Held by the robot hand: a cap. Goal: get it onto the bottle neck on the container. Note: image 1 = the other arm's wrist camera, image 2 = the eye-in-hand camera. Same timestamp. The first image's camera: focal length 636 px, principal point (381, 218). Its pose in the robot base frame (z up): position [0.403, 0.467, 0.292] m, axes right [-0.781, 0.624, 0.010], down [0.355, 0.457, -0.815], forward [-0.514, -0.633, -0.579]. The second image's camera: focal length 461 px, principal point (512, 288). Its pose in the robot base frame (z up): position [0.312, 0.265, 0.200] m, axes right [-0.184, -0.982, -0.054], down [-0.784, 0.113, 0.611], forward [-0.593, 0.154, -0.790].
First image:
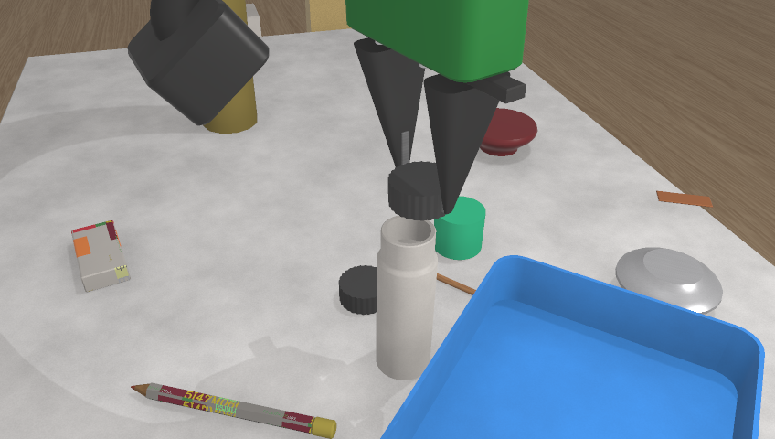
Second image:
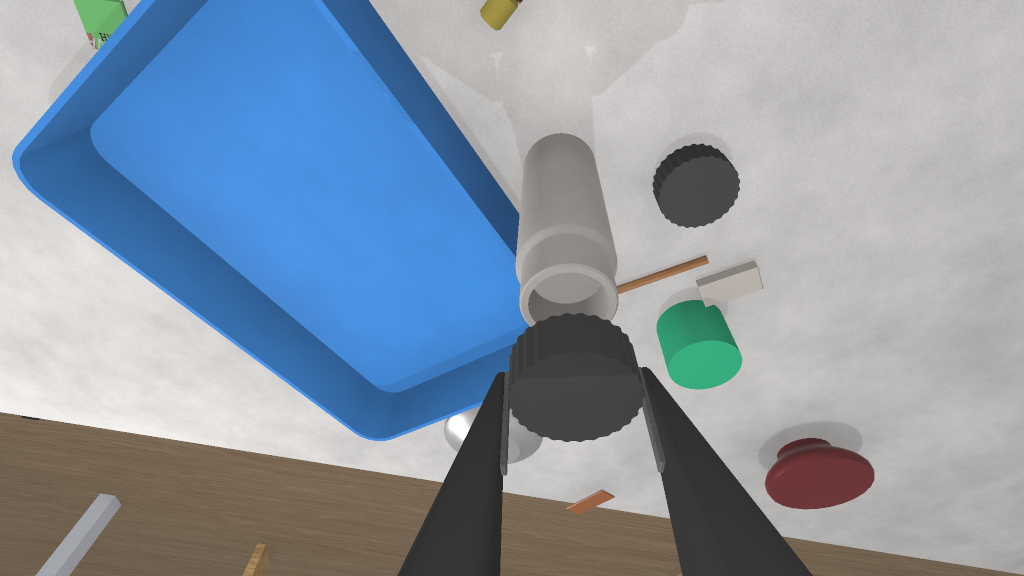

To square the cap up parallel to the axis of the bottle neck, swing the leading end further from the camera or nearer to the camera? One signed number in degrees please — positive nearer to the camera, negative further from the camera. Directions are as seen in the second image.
1.2
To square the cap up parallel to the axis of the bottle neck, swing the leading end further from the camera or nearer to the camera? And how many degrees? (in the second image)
Nearer, 1.2 deg
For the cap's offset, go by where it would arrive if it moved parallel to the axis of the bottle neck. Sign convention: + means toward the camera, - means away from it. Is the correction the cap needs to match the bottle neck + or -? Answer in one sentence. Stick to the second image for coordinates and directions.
The correction is +.
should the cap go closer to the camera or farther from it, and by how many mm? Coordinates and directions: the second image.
closer to the camera, 7.6 mm
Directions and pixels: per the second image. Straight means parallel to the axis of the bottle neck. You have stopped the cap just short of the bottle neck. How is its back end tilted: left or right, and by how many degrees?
Right, 1.6°
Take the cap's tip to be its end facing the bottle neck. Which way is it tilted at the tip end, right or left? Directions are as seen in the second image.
left
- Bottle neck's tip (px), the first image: (408, 229)
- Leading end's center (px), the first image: (421, 201)
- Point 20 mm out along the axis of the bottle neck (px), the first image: (409, 197)
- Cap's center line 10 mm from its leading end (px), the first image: (421, 185)
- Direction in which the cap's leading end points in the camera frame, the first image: [0.02, 0.82, 0.57]
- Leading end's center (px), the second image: (571, 360)
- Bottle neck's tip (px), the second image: (568, 305)
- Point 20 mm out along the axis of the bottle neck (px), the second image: (572, 355)
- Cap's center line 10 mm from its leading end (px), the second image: (574, 388)
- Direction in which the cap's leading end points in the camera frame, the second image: [0.03, -0.59, 0.81]
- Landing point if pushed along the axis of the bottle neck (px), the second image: (569, 324)
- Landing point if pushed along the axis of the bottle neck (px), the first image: (420, 225)
